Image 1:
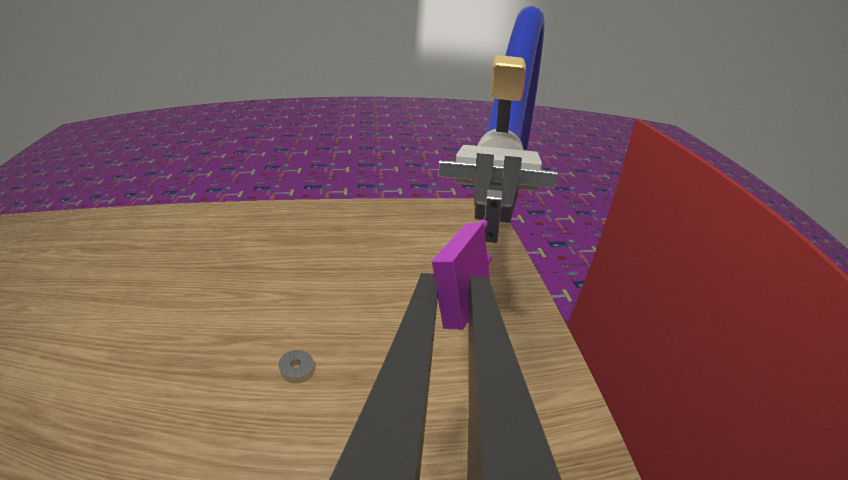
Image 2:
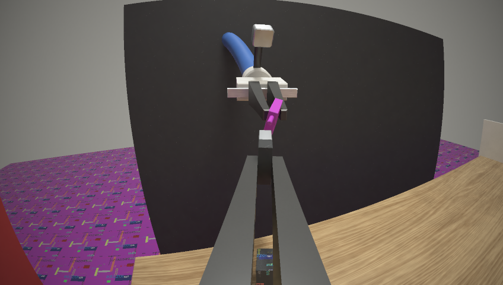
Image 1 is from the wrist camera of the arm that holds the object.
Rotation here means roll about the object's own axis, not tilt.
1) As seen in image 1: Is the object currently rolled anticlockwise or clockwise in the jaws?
anticlockwise

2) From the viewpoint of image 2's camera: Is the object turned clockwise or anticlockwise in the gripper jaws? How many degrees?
clockwise, 12 degrees

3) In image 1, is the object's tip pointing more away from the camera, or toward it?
away

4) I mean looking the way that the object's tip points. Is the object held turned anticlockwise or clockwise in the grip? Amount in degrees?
anticlockwise, 12 degrees
